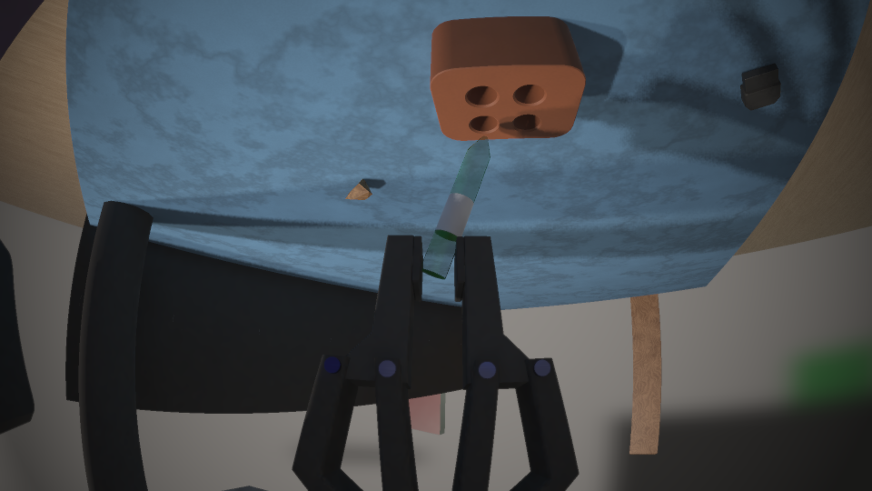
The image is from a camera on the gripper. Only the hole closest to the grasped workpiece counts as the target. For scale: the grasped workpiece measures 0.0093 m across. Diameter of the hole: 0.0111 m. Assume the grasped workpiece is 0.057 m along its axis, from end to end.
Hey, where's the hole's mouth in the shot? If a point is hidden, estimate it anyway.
(484, 125)

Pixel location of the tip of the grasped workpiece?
(485, 137)

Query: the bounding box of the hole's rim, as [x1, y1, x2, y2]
[470, 116, 497, 132]

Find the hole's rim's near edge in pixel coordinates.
(483, 116)

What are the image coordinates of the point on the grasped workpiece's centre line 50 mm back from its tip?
(440, 254)

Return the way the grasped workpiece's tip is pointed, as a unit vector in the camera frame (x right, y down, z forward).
[0.36, -0.90, 0.25]

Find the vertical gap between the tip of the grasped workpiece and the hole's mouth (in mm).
8.1 mm

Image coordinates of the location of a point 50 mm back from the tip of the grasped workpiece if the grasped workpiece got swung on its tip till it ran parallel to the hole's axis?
(490, 263)

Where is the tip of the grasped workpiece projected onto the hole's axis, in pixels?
(485, 141)

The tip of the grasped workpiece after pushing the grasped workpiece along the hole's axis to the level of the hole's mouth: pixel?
(484, 121)

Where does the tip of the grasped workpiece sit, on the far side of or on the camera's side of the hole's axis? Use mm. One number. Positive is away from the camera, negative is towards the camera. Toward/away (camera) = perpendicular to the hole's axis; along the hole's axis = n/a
-2.5

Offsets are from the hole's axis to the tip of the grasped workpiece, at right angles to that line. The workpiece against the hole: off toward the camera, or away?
toward the camera

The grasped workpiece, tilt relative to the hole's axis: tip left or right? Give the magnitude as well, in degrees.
right, 20 degrees
